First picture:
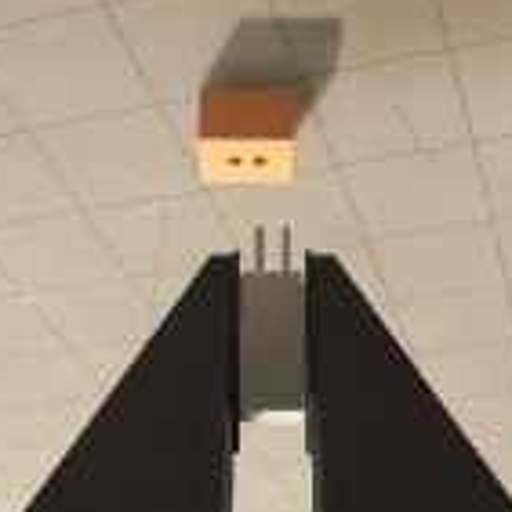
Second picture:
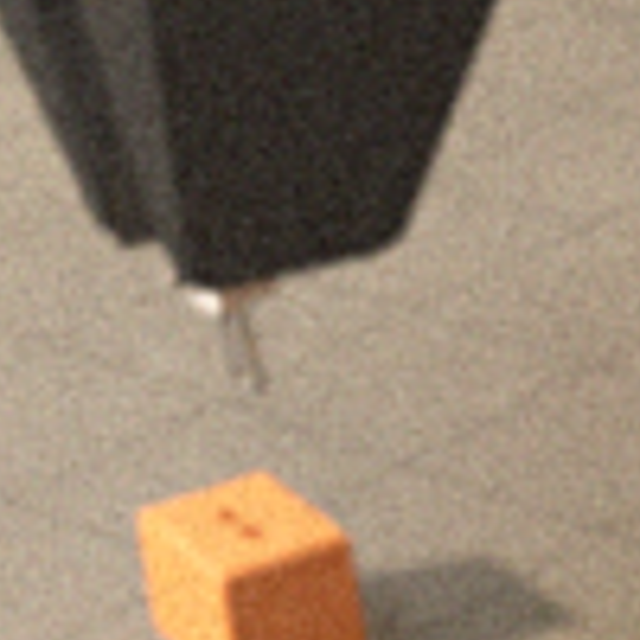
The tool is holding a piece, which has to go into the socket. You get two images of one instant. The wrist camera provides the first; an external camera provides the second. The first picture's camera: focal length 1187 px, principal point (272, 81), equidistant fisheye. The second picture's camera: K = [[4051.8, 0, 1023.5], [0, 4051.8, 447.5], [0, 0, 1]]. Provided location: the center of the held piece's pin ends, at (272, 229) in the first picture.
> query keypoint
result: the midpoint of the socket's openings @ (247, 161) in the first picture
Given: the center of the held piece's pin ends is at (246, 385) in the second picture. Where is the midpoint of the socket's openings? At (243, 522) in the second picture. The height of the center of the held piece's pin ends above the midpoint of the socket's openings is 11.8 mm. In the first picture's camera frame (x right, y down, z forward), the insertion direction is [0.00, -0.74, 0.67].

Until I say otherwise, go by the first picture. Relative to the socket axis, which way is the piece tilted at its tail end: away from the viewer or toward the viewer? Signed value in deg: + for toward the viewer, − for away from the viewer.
-5
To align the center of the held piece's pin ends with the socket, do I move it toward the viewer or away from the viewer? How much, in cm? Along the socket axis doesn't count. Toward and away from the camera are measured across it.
Away, 0.03 cm
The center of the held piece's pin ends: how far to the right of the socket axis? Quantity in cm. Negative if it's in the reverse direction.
0.35
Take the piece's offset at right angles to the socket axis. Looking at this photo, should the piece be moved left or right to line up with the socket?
It should be moved left.
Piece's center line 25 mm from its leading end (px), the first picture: (272, 402)
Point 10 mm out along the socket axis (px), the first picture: (246, 219)
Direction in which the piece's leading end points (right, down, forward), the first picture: [0.00, -0.79, 0.61]
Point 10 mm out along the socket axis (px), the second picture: (224, 394)
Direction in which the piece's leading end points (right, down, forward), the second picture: [0.11, 0.87, 0.48]
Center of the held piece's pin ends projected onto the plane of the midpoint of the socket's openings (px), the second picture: (268, 538)
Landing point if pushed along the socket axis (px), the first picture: (272, 160)
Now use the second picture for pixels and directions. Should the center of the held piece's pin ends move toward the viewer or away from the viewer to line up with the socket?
Away
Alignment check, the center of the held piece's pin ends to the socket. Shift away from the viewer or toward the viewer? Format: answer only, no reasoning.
Away
